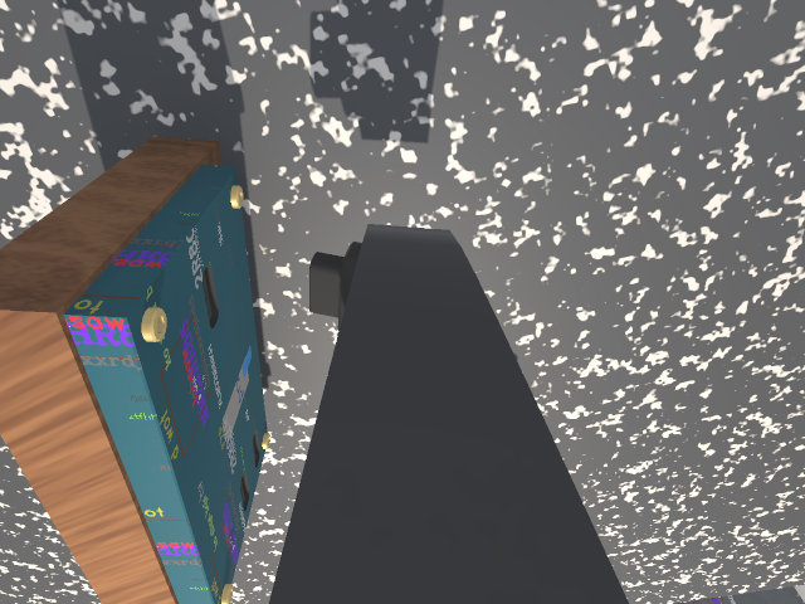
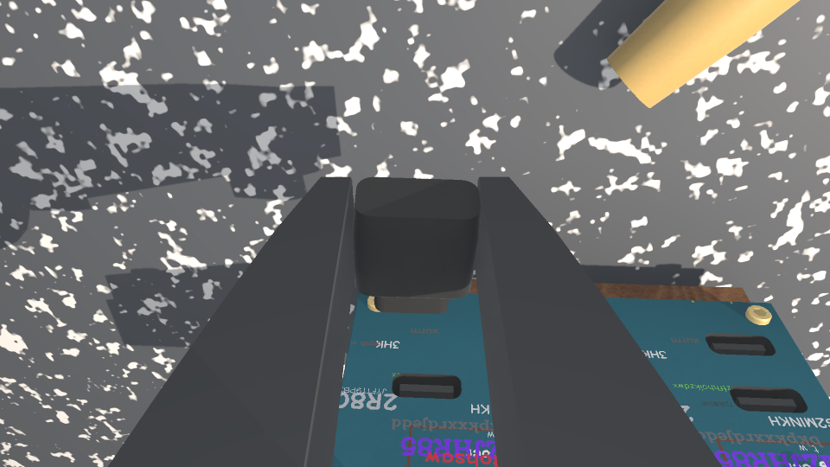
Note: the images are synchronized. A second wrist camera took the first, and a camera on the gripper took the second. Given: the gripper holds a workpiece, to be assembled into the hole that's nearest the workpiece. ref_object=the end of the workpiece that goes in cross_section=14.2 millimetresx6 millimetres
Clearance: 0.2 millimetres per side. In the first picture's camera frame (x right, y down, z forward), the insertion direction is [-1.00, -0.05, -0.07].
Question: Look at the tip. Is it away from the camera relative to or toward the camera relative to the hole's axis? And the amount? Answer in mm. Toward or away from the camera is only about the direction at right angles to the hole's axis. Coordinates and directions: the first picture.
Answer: 0.4 mm away
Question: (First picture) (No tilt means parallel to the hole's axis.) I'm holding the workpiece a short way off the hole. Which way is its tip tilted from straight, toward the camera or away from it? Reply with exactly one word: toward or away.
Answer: away
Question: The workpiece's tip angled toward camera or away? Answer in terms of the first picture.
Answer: away
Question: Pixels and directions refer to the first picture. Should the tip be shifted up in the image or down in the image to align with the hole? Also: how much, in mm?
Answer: 4.3 mm down
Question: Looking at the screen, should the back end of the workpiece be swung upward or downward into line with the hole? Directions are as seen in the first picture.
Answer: upward
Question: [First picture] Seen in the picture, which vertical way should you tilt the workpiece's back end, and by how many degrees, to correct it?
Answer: Up, 8°
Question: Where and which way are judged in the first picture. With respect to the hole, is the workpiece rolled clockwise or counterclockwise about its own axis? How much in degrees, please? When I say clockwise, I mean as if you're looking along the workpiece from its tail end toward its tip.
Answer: 3 degrees counterclockwise
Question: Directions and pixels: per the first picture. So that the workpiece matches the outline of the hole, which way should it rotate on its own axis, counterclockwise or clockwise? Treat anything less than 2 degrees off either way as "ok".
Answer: clockwise
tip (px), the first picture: [313, 282]
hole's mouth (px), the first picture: [210, 297]
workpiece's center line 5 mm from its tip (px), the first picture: [335, 286]
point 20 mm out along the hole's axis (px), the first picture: [304, 302]
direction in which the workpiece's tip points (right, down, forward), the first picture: [-0.98, -0.19, 0.04]
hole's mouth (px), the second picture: [426, 385]
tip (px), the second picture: [411, 301]
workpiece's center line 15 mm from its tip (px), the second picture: [414, 249]
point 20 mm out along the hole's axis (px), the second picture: [428, 317]
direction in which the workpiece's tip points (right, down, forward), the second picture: [-0.04, 0.69, 0.72]
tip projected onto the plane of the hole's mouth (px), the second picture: [411, 374]
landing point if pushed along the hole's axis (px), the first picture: [212, 276]
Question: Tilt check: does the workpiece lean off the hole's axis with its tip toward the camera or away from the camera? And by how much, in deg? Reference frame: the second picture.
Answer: 10 degrees away
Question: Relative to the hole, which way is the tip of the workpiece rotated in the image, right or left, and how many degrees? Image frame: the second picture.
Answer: Left, 2 degrees
